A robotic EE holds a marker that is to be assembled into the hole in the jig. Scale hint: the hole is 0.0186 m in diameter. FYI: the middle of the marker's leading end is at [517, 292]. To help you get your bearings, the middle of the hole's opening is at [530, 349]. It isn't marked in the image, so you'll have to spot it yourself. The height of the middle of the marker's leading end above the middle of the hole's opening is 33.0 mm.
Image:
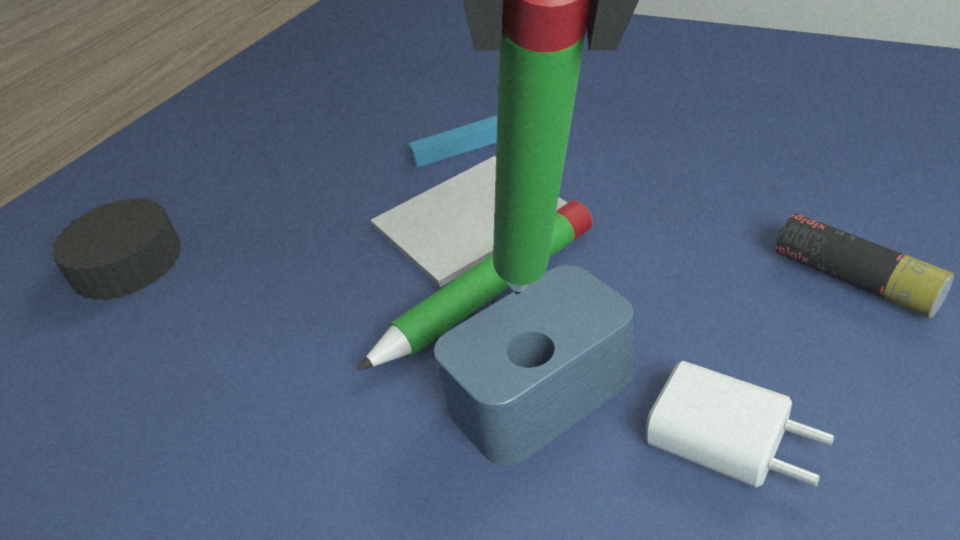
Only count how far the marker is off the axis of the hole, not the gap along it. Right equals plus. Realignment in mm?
2.1 mm

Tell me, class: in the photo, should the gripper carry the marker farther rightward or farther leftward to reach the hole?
It should carry it farther rightward.

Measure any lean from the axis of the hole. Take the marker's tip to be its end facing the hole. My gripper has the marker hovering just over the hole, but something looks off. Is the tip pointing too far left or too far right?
Too far left.

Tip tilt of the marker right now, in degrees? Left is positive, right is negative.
+6°
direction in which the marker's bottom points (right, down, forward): [0.00, 0.46, 0.89]
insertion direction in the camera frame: [0.13, 0.75, 0.65]
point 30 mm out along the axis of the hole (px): [523, 292]

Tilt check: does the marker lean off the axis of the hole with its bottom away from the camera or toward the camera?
away

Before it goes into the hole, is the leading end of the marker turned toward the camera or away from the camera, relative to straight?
away
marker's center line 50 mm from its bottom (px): [524, 218]
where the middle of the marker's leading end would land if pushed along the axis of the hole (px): [525, 355]

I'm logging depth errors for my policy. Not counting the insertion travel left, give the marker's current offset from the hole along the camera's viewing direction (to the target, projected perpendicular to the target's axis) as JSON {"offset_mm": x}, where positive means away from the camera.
{"offset_mm": -2.9}
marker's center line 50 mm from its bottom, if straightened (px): [501, 174]
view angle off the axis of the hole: 43 degrees
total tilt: 23 degrees
